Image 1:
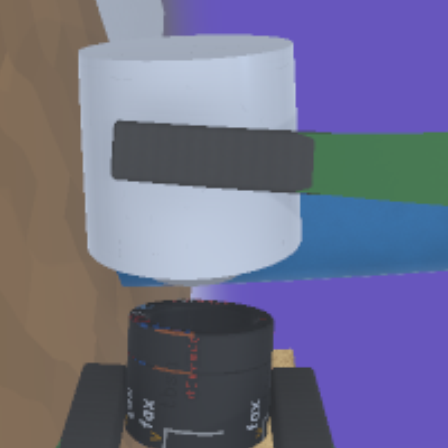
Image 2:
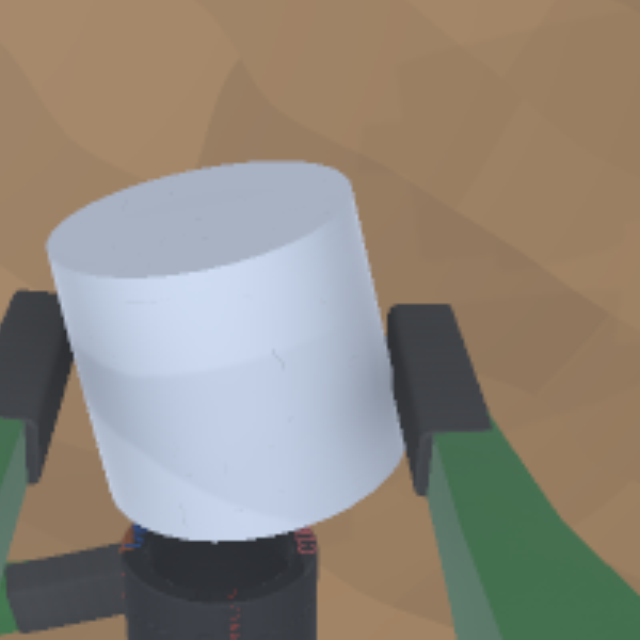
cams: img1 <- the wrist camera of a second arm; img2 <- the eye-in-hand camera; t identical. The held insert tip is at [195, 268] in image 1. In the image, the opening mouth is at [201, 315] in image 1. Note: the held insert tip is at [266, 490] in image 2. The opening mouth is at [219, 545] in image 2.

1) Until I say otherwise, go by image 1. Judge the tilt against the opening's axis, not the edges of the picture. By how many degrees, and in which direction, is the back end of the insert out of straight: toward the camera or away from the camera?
10.2°, toward the camera
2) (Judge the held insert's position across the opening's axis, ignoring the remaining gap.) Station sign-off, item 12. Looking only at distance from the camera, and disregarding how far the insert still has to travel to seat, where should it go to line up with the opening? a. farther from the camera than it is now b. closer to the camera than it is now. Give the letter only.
b
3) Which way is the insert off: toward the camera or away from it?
Away from the camera, 7 mm.
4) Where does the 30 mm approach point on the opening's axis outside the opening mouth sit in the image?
[208, 161]
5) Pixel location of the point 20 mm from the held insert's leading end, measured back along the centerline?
[191, 171]
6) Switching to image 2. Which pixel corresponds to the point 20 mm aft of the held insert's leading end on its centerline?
[236, 373]
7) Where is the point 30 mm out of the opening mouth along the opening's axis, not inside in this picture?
[214, 372]
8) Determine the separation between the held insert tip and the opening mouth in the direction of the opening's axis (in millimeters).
8
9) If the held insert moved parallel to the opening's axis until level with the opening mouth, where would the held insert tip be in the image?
[266, 532]
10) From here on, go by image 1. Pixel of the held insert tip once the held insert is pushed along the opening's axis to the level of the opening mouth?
[194, 306]
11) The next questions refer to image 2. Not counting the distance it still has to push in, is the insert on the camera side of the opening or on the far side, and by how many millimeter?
On the far side, 3 mm.
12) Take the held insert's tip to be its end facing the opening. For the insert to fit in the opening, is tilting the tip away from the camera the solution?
Yes
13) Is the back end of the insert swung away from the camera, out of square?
Yes
